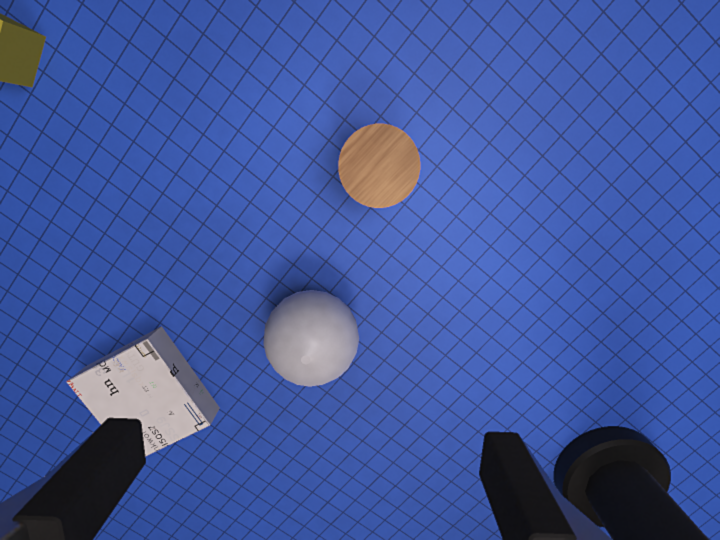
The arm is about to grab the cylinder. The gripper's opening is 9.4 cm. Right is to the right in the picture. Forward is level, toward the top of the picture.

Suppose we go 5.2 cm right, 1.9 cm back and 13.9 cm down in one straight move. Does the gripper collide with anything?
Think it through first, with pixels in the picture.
Path of the gripper's tip: (313, 447) to (424, 318)
Height above the table: 20.8 cm to 6.9 cm
Nothing is in the way.
Answer: No
